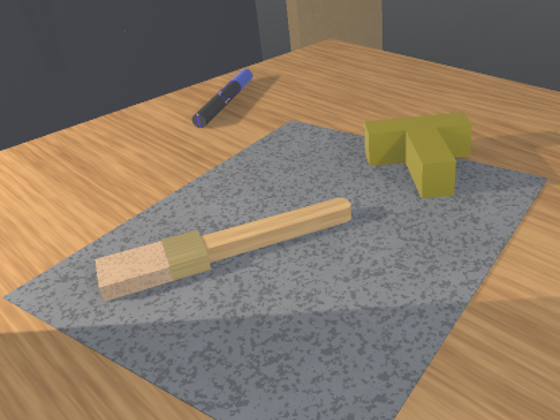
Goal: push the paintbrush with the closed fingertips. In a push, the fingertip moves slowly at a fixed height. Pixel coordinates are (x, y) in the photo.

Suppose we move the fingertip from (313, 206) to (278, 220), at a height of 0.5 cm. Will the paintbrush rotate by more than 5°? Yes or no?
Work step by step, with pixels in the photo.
In the photo, it goes mostly left.
The center of mass is at (215, 246).
The push's line passes through the center of mass.
Pushing left, through the center of mass, slides it with almost no turn.
Answer: No
